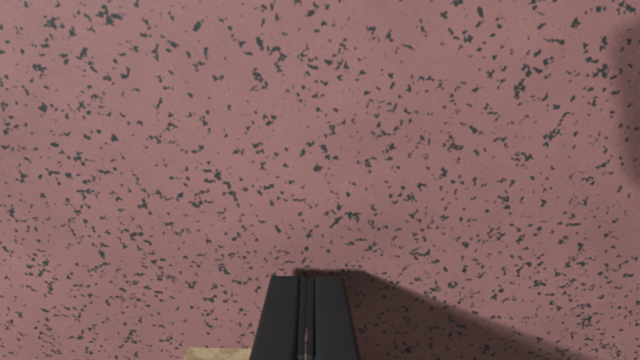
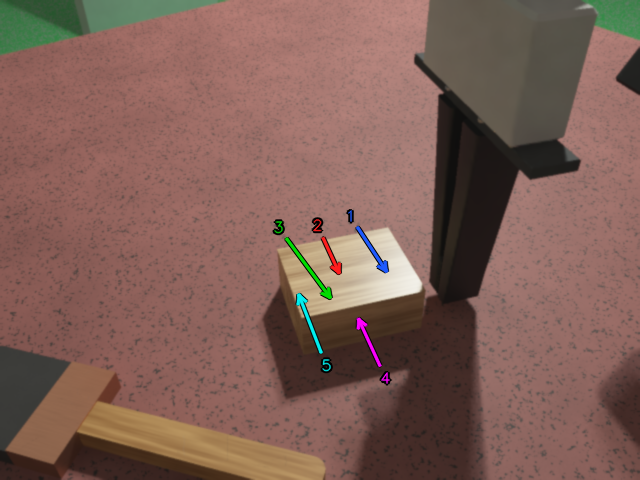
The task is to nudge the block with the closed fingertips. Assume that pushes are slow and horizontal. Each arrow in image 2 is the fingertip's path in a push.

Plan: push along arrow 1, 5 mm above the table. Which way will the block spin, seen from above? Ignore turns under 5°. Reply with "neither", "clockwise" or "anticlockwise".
clockwise
